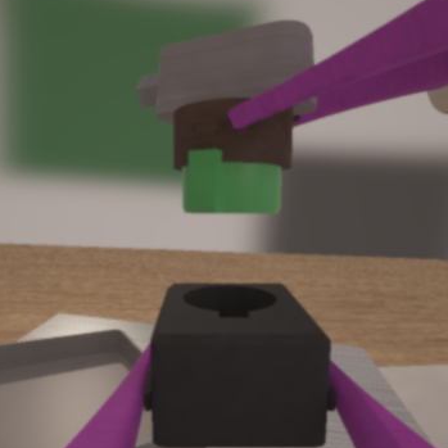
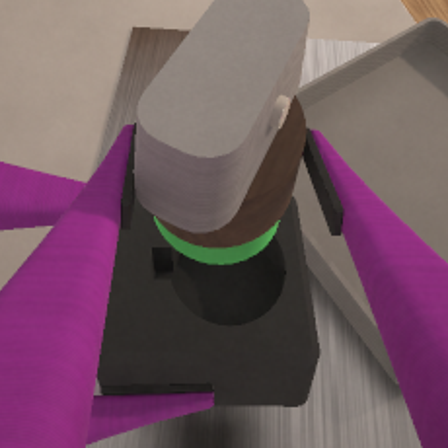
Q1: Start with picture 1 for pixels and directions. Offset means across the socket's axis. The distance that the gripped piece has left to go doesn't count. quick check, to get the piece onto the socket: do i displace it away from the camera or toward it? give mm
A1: away from the camera, 3.2 mm
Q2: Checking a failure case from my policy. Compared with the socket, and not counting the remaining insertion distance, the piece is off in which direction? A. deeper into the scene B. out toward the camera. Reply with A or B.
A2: B
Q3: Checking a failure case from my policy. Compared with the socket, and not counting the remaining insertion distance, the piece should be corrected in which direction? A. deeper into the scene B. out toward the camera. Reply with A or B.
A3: A
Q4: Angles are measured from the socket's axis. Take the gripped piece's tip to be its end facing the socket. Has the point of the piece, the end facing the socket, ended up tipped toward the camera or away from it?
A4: Toward the camera
